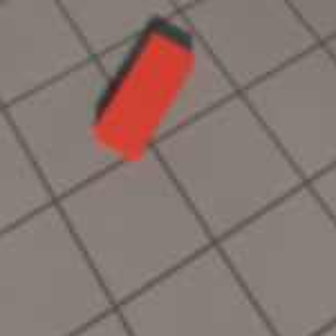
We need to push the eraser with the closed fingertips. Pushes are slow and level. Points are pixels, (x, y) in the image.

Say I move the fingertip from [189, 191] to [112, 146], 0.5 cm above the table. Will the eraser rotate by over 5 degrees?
Yes
